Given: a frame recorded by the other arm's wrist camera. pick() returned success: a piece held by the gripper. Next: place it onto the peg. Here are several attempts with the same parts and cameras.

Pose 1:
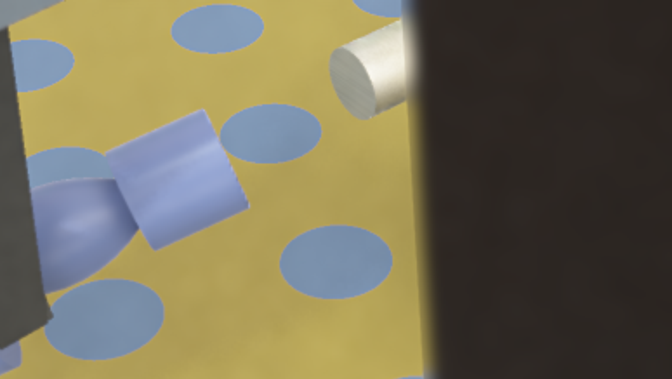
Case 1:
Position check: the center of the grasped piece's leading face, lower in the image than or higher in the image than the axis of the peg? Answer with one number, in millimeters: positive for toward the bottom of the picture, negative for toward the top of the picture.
+2.3
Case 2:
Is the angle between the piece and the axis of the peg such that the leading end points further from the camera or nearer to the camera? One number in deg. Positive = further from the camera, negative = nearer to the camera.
-24
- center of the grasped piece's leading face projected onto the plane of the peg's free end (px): [347, 100]
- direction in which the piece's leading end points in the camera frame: [0.90, -0.43, 0.08]
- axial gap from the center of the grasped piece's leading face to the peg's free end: 27.0 mm

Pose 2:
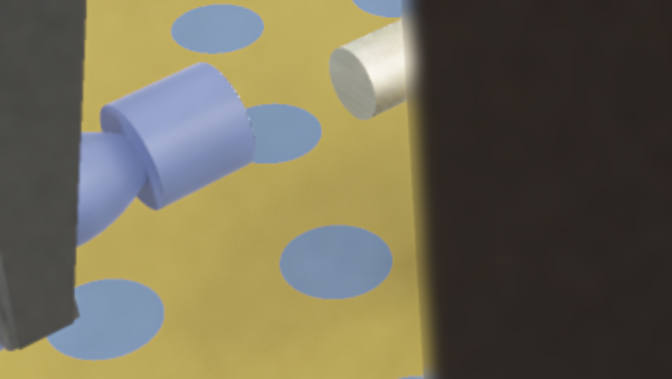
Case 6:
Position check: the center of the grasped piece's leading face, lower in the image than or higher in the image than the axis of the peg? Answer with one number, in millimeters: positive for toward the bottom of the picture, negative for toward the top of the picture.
-4.6
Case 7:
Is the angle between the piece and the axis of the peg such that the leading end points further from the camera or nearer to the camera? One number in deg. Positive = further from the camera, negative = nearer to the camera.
-2
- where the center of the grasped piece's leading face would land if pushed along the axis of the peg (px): [340, 60]
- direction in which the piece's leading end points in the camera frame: [0.75, -0.50, 0.43]
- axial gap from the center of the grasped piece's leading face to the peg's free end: 25.6 mm

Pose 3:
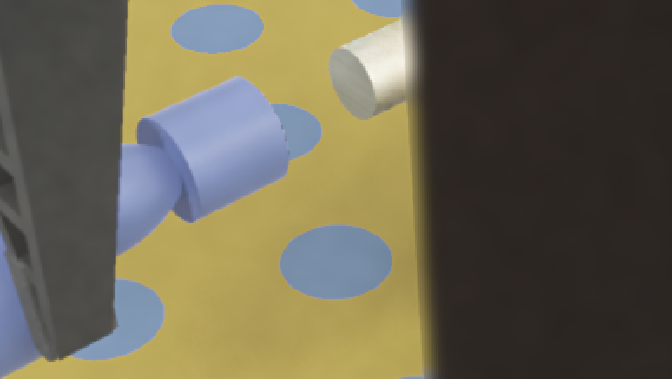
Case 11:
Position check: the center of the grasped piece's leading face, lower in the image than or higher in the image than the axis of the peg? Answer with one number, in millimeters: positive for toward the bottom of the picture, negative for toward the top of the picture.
0.0
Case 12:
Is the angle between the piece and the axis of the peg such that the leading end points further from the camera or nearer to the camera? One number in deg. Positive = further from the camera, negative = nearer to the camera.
0
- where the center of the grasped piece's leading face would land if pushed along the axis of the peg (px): [352, 84]
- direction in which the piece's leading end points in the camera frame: [0.75, -0.49, 0.45]
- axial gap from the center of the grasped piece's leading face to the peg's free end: 21.1 mm

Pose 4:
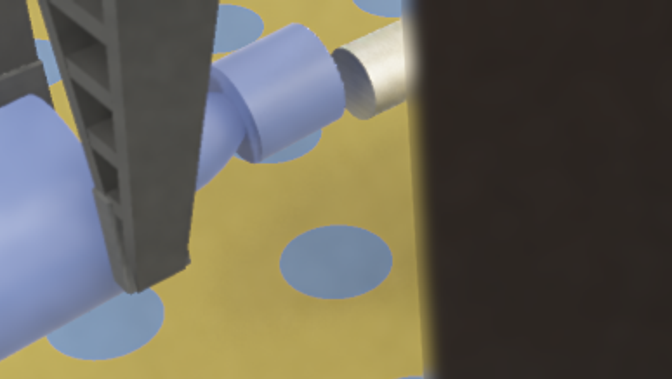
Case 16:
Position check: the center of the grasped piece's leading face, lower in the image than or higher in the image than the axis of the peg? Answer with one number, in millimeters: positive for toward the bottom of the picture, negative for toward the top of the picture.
-4.7
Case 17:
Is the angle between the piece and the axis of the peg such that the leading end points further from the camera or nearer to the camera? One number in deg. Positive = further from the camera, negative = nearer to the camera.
-5
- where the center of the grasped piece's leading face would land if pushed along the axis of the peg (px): [329, 65]
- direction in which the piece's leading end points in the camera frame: [0.77, -0.52, 0.37]
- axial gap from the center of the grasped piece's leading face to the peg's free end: 3.3 mm

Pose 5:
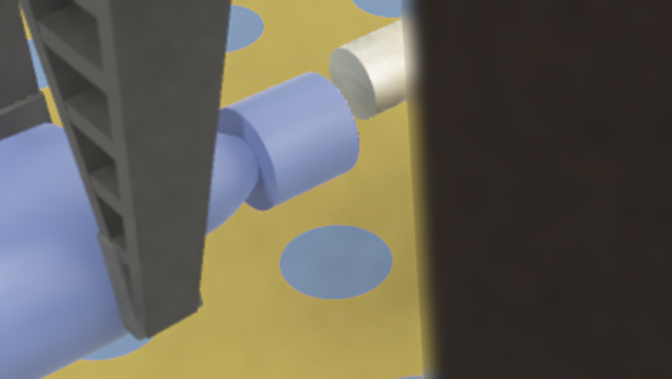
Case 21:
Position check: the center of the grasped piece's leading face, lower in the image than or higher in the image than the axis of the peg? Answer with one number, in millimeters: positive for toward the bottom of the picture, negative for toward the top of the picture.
+4.2
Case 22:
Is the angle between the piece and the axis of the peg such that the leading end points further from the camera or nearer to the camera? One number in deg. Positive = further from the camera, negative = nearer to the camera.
+3
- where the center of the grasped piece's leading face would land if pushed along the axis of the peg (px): [361, 106]
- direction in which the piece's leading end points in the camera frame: [0.73, -0.47, 0.50]
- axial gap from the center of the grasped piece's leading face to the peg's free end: 7.9 mm
